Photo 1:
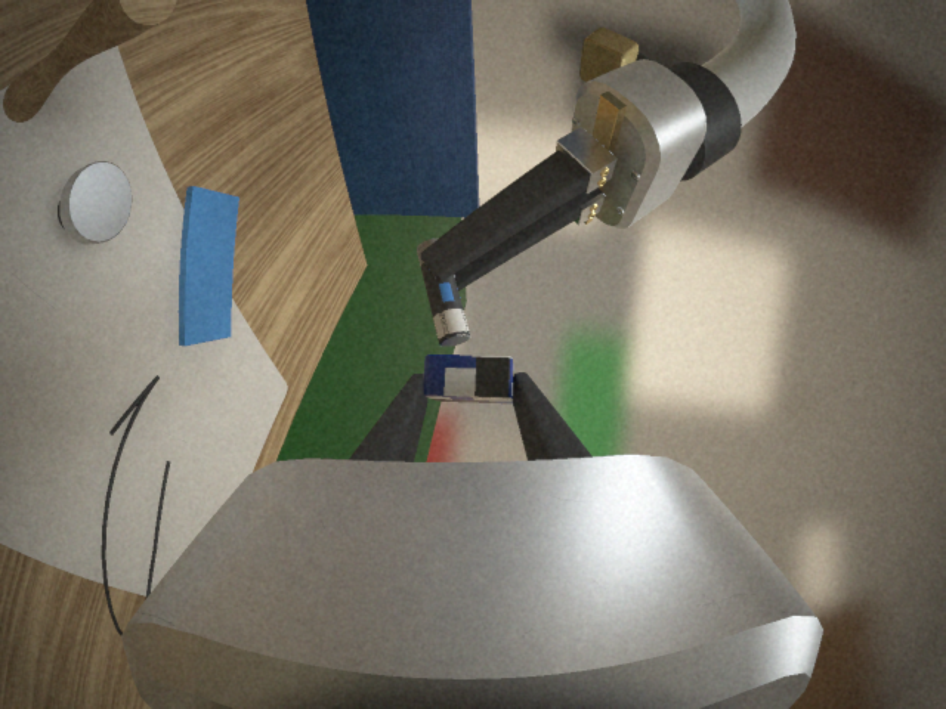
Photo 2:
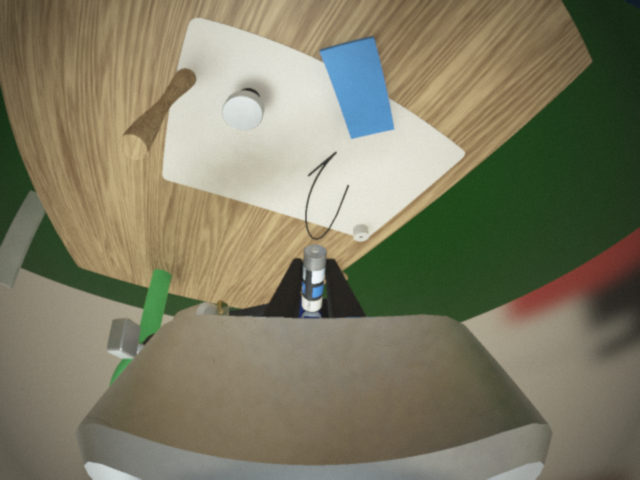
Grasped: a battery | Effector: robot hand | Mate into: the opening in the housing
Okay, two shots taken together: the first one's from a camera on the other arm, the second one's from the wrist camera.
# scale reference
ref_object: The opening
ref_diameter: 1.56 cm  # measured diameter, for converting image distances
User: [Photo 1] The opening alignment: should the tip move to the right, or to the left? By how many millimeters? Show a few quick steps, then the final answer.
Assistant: Tip at [455, 341], opening at [465, 360]
Gap along the axis ≈ 8.4 mm
Pushed straight in, it lands at [454, 359]
Its miss has a component of 11.5 px to the left
Scale that way ≈ 2.3 px/mm
Offset = 11.5 / 2.3 = 5.0 mm
Final answer: right, 5.0 mm
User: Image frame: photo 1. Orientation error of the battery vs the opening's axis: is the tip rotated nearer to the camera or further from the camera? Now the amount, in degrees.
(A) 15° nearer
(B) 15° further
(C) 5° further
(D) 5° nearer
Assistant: D
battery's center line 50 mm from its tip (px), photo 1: [430, 246]
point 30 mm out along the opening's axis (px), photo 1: [468, 294]
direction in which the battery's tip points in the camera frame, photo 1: [0.25, 0.94, -0.25]
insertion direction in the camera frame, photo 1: [-0.05, 0.98, -0.17]
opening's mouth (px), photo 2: [311, 316]
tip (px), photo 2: [311, 305]
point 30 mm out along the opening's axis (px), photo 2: [311, 299]
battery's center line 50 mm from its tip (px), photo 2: [315, 250]
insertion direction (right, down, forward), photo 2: [-0.01, 0.61, 0.79]
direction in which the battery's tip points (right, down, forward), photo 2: [-0.05, 0.82, 0.58]
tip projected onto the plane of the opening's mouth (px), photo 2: [311, 310]
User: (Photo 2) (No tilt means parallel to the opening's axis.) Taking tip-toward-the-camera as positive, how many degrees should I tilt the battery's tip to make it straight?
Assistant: -17 degrees
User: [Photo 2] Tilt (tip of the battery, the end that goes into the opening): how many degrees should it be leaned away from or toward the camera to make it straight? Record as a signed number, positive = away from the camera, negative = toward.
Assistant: 17°
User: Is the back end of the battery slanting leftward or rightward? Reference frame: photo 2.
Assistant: It slants rightward.
